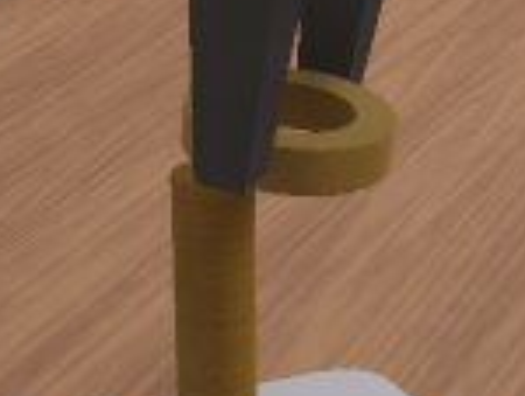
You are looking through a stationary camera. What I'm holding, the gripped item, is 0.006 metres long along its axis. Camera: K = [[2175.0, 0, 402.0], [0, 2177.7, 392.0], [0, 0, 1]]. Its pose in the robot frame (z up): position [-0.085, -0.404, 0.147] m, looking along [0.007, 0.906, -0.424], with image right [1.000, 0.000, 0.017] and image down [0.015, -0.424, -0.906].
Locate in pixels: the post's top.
(212, 172)
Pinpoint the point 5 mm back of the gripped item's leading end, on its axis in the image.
(290, 113)
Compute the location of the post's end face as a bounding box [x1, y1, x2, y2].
[170, 158, 254, 186]
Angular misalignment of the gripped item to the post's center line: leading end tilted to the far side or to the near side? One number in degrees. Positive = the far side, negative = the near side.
4
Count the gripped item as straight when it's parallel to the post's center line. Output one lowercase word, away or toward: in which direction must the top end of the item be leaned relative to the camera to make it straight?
away
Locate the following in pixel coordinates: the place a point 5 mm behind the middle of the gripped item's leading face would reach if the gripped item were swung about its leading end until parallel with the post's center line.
(285, 111)
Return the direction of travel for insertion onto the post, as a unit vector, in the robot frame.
[0.00, 0.00, -1.00]
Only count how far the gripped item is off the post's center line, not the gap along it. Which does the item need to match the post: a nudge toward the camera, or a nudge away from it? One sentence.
It needs a nudge away from the camera.
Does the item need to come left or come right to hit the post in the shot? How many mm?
Left, 8.7 mm
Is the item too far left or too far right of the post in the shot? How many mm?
Right, 8.7 mm
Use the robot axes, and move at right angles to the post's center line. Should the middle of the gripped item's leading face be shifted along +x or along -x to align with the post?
-x
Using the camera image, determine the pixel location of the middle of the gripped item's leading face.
(285, 152)
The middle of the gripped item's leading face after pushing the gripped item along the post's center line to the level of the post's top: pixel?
(285, 183)
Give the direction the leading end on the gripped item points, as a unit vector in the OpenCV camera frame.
[-0.14, 0.87, 0.48]
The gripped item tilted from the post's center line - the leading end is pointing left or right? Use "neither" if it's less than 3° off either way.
left
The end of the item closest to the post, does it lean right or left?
It leans left.
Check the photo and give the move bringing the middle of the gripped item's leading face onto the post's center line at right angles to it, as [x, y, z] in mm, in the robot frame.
[-8.9, 3.3, 0.0]
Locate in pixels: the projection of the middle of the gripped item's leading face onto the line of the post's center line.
(211, 142)
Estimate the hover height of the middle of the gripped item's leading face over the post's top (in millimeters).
3.7
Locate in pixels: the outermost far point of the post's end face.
(212, 158)
